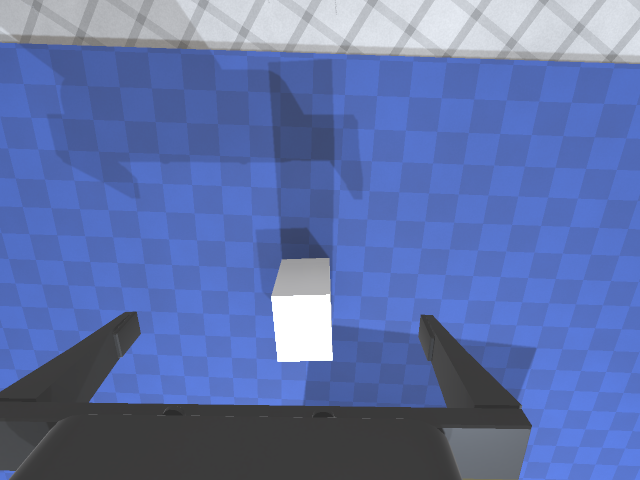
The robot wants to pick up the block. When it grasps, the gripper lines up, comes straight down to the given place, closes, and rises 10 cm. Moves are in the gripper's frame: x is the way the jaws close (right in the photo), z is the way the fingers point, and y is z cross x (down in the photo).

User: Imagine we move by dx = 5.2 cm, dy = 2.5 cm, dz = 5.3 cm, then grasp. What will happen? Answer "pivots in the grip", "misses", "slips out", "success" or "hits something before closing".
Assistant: hits something before closing
